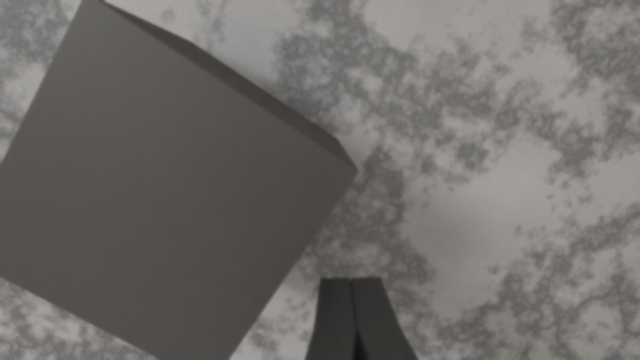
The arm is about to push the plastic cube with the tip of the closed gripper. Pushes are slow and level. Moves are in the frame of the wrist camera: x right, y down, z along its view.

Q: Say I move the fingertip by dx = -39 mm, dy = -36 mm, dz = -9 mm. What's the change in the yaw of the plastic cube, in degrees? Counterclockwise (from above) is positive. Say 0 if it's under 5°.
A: 23

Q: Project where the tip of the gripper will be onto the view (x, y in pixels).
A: [193, 169]
